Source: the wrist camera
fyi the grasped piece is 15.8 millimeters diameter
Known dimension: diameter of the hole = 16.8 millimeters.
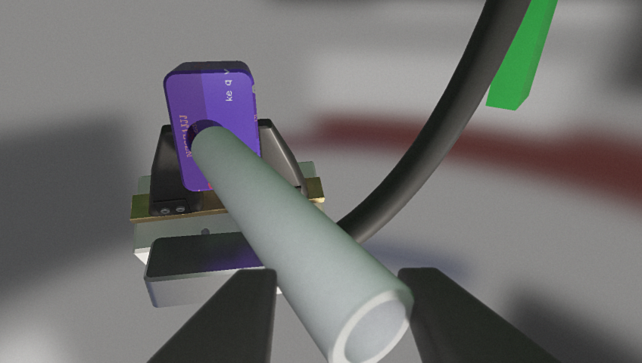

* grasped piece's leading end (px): (215, 149)
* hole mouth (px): (207, 139)
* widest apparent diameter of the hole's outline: 44 px
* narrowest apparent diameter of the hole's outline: 39 px
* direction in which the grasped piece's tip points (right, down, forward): [-0.51, -0.39, 0.77]
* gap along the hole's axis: 24.7 mm
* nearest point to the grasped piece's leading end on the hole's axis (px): (202, 161)
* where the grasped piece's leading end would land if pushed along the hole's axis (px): (218, 129)
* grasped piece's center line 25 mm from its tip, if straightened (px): (211, 179)
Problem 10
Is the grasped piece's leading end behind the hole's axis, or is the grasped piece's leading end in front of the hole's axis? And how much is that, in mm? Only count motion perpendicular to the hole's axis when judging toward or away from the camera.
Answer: 5.3 mm in front
